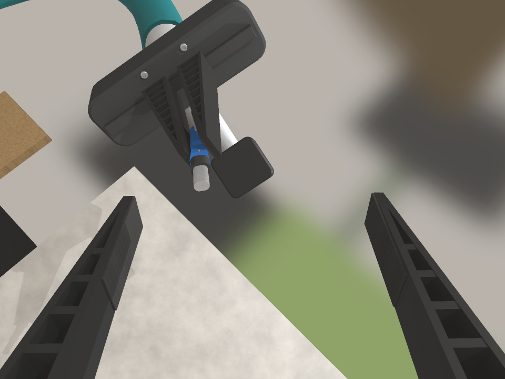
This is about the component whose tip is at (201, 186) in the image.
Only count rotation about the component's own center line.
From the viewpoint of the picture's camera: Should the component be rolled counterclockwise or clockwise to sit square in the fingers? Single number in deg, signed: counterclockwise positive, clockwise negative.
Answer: 27
